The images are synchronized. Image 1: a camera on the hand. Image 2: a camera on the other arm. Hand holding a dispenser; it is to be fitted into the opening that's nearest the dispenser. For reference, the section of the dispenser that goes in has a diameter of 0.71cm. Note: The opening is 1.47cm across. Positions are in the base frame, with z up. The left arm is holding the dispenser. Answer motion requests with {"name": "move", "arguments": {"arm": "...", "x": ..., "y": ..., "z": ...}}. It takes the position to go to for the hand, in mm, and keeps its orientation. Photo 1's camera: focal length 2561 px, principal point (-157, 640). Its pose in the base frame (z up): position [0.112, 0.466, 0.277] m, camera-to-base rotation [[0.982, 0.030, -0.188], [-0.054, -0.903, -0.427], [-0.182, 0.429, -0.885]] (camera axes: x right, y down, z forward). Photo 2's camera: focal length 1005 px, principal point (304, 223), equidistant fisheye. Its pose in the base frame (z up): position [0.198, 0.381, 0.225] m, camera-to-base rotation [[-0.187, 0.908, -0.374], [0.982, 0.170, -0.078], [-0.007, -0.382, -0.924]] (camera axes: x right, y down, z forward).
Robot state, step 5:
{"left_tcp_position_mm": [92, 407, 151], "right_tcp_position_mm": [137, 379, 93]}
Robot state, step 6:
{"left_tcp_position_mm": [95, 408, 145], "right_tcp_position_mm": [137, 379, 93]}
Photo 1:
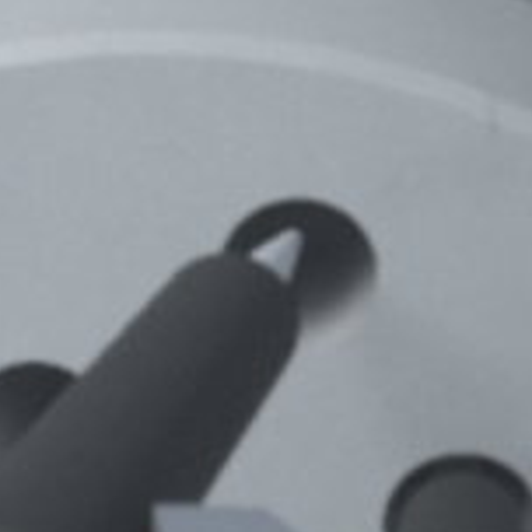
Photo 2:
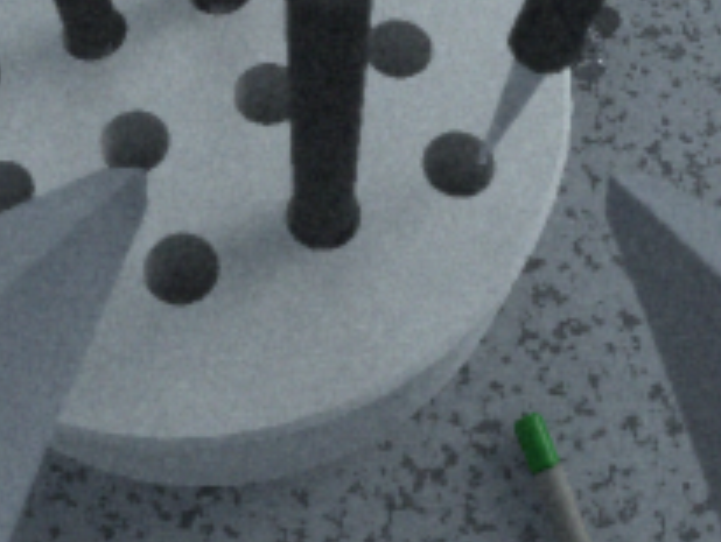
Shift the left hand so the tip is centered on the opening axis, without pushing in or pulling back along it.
{"name": "move", "arguments": {"arm": "left", "x": 95, "y": 404, "z": 145}}
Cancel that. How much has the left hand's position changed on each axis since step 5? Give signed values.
[3, 1, -6]
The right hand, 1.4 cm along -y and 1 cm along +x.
{"name": "move", "arguments": {"arm": "right", "x": 147, "y": 365, "z": 93}}
